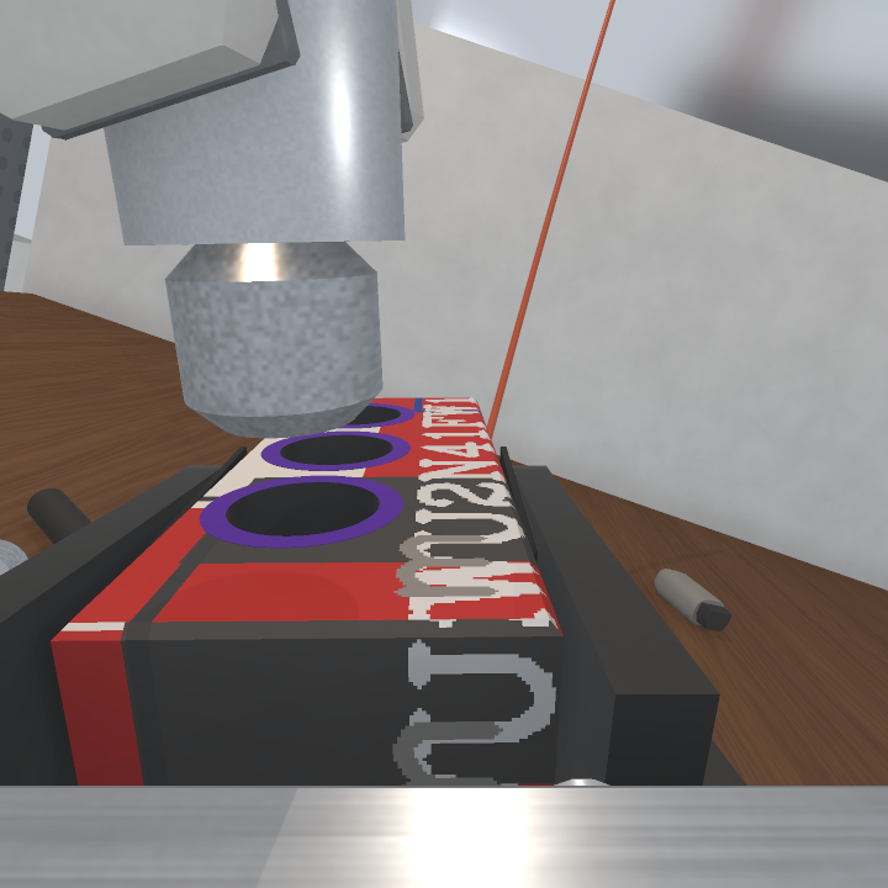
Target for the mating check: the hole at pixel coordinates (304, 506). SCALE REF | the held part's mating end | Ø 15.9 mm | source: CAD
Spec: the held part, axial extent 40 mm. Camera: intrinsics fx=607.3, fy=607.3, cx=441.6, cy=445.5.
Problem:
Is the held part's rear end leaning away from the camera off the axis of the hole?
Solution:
No

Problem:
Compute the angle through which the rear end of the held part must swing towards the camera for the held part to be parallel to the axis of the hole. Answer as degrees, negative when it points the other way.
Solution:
-3

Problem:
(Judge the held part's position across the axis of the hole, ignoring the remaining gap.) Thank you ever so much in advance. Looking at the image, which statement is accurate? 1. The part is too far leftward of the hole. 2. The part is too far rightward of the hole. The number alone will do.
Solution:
1

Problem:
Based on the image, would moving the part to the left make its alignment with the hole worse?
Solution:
Yes

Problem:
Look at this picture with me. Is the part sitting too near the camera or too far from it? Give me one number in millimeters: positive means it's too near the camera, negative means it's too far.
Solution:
+13.6 mm

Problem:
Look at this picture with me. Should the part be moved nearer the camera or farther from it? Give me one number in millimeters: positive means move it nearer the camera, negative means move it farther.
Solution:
-13.6 mm

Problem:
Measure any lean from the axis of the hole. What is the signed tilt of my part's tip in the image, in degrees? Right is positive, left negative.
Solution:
2°

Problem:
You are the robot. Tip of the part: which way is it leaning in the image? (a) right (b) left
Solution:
a

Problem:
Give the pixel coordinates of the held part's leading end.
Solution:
[290, 417]

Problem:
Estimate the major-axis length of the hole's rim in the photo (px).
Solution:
154

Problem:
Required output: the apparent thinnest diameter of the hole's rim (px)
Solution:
53

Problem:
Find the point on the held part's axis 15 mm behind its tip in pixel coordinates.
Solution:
[270, 229]

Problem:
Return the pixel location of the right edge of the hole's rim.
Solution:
[379, 499]

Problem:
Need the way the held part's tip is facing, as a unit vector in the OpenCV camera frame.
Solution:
[0.02, 0.95, 0.32]

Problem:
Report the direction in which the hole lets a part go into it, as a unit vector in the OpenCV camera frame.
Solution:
[0.00, 0.96, 0.26]

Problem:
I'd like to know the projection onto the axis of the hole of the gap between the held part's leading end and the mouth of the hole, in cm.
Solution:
1.31

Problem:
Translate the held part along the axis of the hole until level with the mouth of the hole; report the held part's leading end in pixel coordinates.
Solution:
[299, 559]
